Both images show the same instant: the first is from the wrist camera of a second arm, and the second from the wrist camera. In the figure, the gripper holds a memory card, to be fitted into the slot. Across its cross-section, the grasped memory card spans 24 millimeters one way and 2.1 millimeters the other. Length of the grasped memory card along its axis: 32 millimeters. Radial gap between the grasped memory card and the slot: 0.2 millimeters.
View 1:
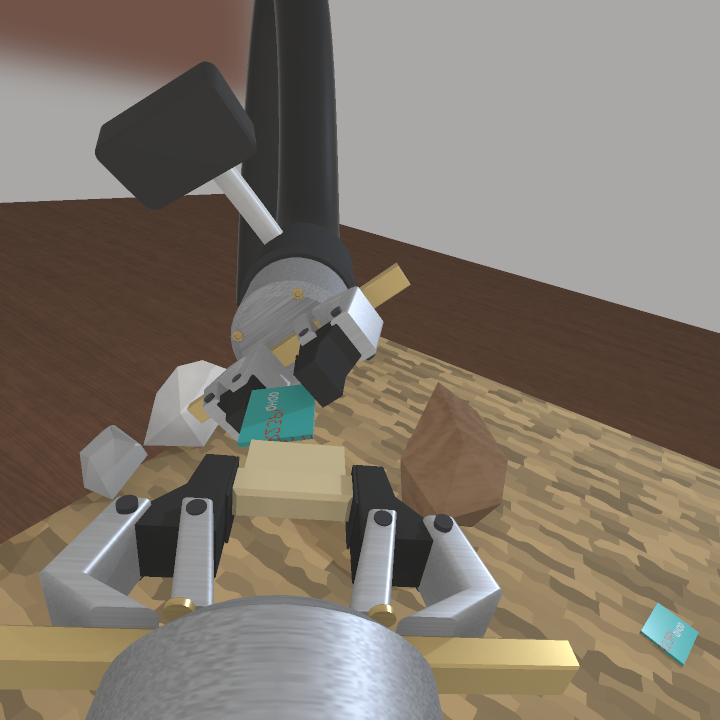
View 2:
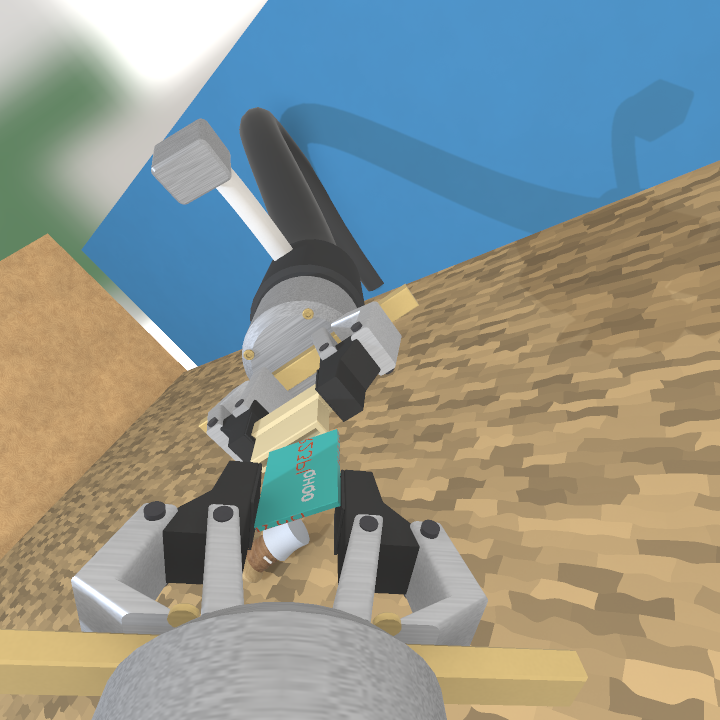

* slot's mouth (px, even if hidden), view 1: (297, 450)
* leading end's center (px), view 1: (275, 441)
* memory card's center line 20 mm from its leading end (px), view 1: (281, 406)
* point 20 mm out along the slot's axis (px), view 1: (300, 414)
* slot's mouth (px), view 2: (289, 448)
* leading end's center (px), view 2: (304, 442)
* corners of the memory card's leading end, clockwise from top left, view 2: (269, 451), (337, 428), (339, 433), (272, 456)
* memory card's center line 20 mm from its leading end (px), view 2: (300, 485)
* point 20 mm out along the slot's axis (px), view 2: (283, 490)
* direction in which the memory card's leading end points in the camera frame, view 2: [-0.05, -0.45, 0.89]
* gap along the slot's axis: 3 mm
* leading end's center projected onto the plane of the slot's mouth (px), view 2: (304, 436)
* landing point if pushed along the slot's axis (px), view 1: (274, 447)
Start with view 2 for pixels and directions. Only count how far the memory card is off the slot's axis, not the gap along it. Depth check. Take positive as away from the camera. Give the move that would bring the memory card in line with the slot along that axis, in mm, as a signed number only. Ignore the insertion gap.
+5
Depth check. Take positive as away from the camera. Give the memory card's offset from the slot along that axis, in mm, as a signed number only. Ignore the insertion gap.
-5
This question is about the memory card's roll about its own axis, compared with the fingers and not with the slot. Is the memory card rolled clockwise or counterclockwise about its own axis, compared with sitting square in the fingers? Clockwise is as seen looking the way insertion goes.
counterclockwise
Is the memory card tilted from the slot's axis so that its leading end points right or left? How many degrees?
0°
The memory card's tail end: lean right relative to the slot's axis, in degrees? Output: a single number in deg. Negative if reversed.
0
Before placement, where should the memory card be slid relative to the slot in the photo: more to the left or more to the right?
It should be slid more to the left.
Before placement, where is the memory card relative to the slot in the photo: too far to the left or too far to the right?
It's too far to the right.
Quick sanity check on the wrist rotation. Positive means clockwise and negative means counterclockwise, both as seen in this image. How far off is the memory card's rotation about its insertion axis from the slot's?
14°
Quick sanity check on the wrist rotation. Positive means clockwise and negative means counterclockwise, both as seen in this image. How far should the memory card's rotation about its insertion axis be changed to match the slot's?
-14°
